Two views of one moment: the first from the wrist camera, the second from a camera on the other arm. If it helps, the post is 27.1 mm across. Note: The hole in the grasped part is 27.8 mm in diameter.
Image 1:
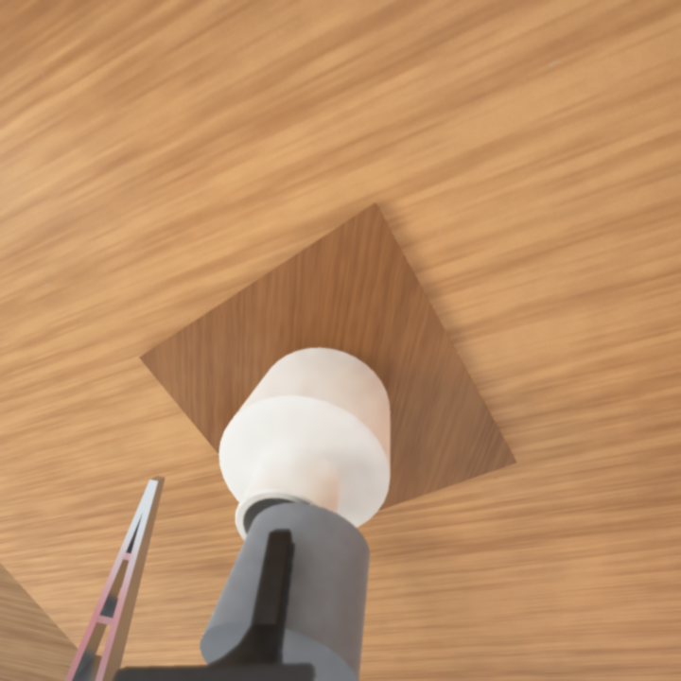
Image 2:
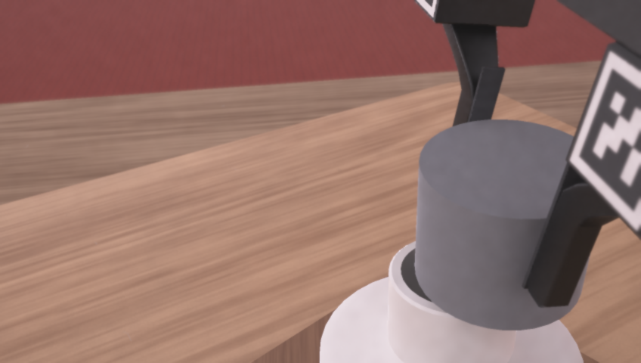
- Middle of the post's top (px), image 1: x=282, y=529
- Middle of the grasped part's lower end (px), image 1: x=308, y=545
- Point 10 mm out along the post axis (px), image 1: x=270, y=565
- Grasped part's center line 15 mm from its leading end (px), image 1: x=292, y=609
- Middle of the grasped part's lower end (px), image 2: x=496, y=271
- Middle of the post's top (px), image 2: x=455, y=271
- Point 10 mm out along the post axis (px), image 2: x=458, y=231
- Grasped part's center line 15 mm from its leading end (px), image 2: x=504, y=211
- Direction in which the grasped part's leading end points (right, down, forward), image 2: [0.05, 0.82, 0.56]
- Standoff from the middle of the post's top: 1 mm
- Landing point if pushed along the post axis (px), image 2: x=495, y=276
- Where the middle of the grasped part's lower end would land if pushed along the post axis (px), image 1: x=310, y=541

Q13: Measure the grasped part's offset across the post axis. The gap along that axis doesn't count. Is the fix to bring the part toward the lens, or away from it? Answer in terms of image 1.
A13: Toward the lens, 1 mm.

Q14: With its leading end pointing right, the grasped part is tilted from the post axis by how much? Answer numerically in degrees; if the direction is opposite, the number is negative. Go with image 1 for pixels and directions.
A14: 1

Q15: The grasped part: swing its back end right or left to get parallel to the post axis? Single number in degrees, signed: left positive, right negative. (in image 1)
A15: -1

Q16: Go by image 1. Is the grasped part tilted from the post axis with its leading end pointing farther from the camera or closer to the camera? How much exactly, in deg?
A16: 4° closer
